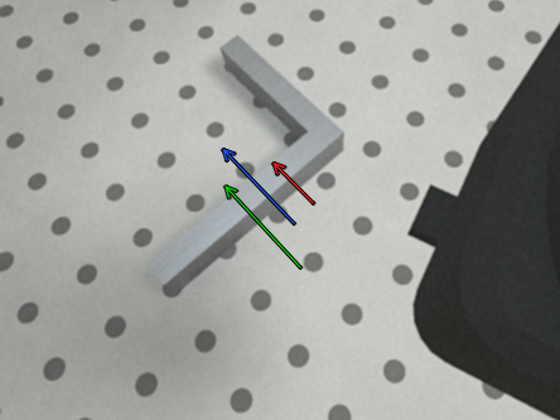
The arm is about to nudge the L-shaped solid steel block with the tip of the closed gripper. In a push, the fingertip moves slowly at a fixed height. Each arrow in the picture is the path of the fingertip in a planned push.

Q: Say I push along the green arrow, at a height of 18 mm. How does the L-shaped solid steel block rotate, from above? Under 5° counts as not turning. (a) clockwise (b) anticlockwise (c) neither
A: a
